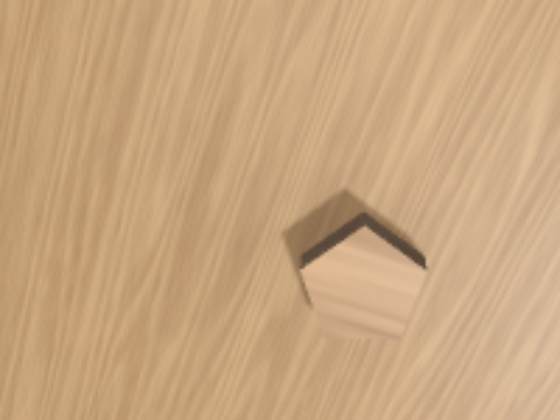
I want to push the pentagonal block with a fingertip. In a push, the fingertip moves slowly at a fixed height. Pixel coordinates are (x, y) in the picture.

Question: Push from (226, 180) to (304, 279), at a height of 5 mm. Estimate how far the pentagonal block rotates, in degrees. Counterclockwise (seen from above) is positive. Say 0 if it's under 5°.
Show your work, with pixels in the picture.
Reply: In the picture, it goes mostly down.
The center of mass is at (363, 282).
The push's line passes left of the center of mass.
Pushing down, left of the center of mass, turns it counterclockwise.
Answer: 23
